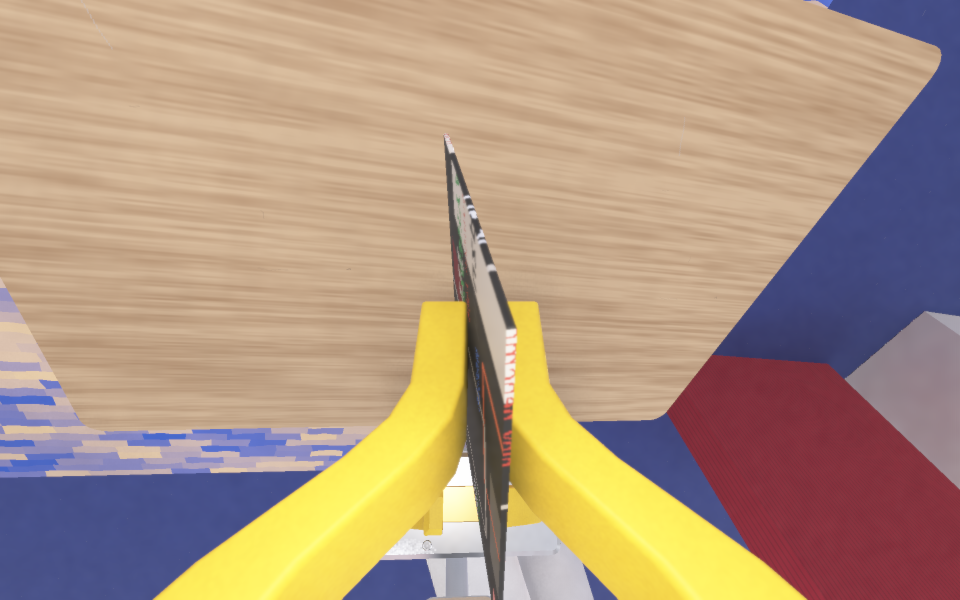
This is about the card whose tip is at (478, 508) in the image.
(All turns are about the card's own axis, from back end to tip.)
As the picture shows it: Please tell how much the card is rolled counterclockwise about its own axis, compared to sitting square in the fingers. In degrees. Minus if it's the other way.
10
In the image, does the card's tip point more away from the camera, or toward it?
Away
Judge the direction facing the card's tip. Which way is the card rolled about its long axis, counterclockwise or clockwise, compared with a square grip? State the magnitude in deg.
Clockwise, 10 degrees
